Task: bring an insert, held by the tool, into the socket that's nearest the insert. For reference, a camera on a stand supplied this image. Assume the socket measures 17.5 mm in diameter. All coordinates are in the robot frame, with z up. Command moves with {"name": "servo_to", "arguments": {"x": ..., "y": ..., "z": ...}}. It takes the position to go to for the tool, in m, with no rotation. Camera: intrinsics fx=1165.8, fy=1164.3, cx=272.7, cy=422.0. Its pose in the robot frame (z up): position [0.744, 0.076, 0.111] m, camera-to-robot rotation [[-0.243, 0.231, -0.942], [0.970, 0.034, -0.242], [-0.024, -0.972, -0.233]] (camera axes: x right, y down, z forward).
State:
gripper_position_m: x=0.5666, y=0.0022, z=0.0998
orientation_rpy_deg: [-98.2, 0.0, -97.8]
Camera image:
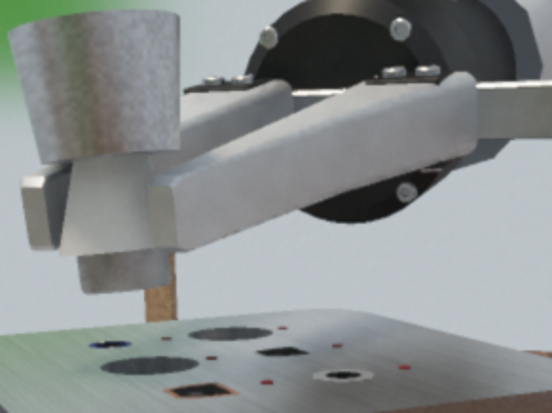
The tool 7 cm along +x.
{"name": "servo_to", "arguments": {"x": 0.6366, "y": 0.0022, "z": 0.0998}}
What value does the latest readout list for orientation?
[-98.2, 0.0, -97.8]
